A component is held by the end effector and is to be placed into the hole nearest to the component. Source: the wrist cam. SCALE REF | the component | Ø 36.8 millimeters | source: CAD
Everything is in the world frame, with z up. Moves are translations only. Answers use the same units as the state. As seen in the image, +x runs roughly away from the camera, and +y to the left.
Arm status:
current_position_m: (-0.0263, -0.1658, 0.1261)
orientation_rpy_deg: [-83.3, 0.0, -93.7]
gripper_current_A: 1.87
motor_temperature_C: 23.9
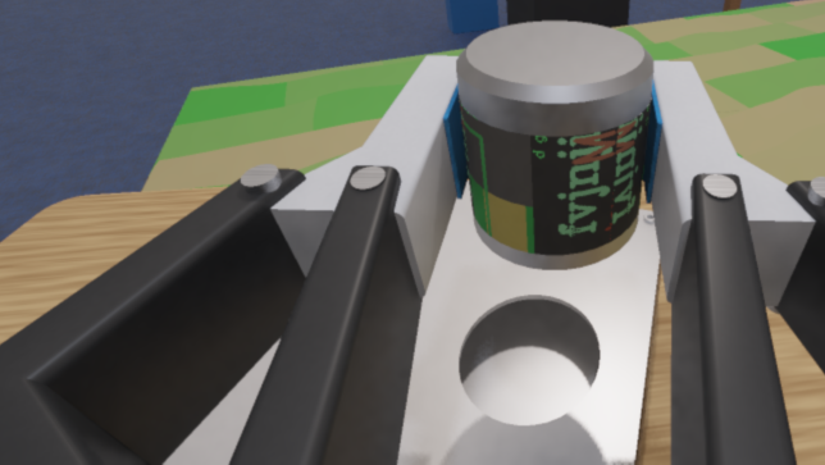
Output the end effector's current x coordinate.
-0.0263 m
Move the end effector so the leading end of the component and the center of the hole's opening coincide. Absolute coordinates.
(-0.0227, -0.1581, 0.0725)
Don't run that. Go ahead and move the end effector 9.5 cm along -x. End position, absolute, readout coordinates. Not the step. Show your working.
Now at (-0.0263, -0.1658, 0.1261)
Move by (-0.0950, 0.0000, 0.0000)
x: -0.0263 - 0.0950 = -0.1213
y: -0.1658 + 0.0000 = -0.1658
z: 0.1261 + 0.0000 = 0.1261
Answer: (-0.1213, -0.1658, 0.1261)
